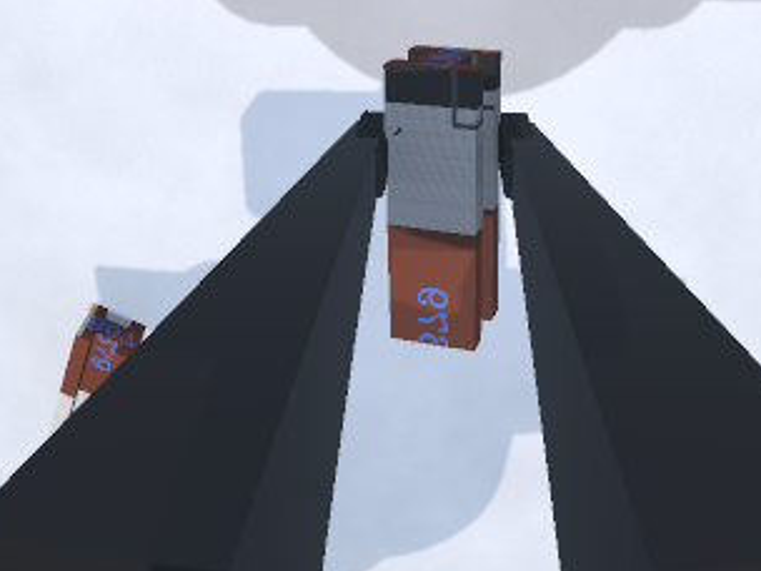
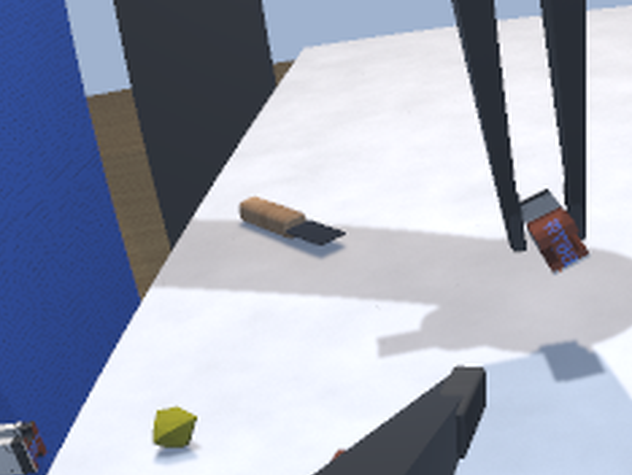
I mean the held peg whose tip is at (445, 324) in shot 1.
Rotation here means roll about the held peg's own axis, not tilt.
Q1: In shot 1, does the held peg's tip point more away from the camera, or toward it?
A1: away
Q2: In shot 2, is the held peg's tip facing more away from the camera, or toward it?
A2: toward
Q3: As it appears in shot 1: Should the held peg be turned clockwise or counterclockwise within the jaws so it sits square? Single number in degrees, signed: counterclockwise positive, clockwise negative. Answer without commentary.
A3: 18
